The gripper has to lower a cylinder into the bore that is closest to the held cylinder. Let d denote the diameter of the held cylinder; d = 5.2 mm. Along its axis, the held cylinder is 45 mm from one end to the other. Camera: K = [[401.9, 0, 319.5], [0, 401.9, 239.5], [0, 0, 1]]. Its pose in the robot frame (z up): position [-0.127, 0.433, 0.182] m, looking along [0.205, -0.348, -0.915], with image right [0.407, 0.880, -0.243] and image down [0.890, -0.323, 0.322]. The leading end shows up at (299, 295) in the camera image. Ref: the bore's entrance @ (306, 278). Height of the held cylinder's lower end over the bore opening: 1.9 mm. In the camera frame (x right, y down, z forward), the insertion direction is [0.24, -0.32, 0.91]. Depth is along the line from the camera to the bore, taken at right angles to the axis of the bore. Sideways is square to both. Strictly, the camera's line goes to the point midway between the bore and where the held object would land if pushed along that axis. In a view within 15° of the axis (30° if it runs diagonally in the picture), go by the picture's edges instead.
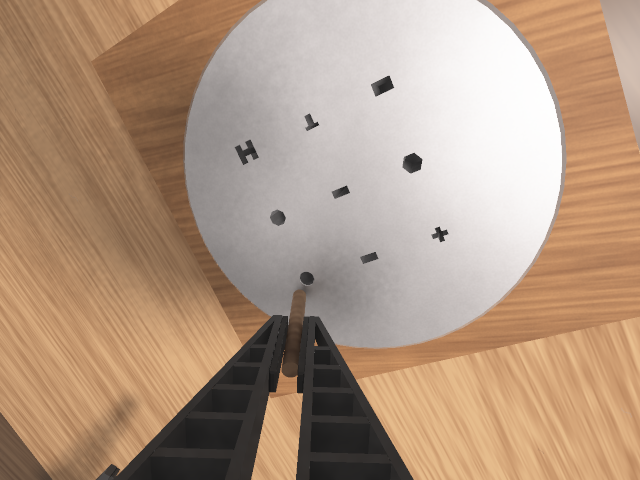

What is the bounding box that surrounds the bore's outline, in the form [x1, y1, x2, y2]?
[299, 272, 313, 285]

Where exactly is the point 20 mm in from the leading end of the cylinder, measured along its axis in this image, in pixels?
(296, 322)

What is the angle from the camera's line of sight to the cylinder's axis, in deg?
27.6

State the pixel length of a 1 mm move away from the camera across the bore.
2.3

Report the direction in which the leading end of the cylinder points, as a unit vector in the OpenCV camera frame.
[0.01, -0.33, 0.94]

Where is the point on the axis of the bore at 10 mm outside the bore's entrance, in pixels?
(299, 289)

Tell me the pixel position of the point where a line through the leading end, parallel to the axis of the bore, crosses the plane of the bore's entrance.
(300, 293)

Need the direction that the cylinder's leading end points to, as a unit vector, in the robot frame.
[-0.10, -0.21, -0.97]

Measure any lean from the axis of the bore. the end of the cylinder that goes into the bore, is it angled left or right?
left

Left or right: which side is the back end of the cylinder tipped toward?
Right

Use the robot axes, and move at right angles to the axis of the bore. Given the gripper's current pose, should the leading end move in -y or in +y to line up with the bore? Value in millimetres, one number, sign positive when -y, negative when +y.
-5.1

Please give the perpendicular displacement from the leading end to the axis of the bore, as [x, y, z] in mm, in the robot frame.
[-5.0, 5.1, 0.0]

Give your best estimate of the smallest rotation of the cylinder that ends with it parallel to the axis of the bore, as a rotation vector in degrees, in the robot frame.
[12, -6, 0]

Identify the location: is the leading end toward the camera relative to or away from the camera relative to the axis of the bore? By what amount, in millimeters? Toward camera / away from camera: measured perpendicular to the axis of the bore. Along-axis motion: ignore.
7.0 mm away
